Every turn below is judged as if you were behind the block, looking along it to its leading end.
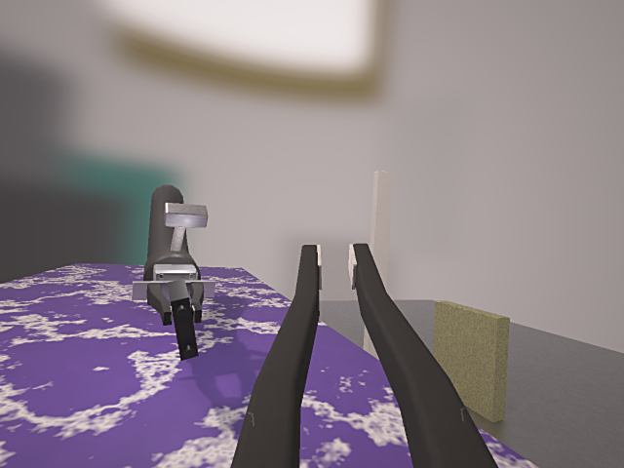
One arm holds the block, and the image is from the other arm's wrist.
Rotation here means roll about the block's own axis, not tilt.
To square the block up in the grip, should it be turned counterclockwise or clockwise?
Counterclockwise
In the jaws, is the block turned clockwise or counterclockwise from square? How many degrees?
12.4° clockwise
